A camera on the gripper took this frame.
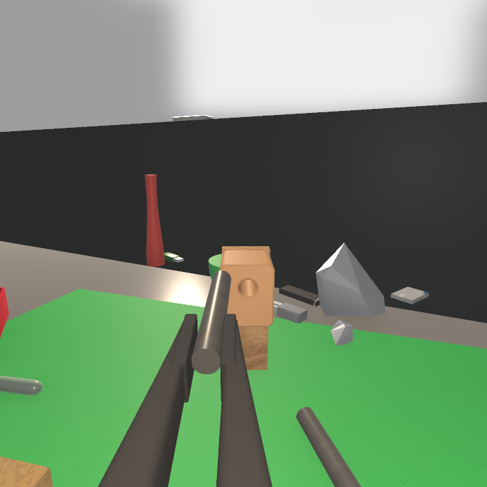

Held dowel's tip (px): [221, 279]
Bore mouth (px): [247, 288]
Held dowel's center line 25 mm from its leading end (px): [218, 297]
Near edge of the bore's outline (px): [248, 280]
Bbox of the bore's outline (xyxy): [238, 280, 256, 297]
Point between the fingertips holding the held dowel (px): [211, 330]
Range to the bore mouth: 22.0 cm
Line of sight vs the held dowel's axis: 23°
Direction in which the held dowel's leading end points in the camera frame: [0.03, -0.29, 0.96]
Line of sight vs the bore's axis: 21°
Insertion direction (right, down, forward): [0.00, -0.24, 0.97]
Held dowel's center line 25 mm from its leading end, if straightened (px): [219, 295]
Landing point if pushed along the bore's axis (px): [222, 273]

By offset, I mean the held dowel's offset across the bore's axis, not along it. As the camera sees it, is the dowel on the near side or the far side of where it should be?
the near side

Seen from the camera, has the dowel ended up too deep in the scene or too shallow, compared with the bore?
Too shallow

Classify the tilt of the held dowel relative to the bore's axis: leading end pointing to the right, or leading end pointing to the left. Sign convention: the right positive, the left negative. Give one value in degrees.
+1

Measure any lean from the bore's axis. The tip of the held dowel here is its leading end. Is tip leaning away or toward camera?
toward

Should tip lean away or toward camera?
away
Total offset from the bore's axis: 19 mm
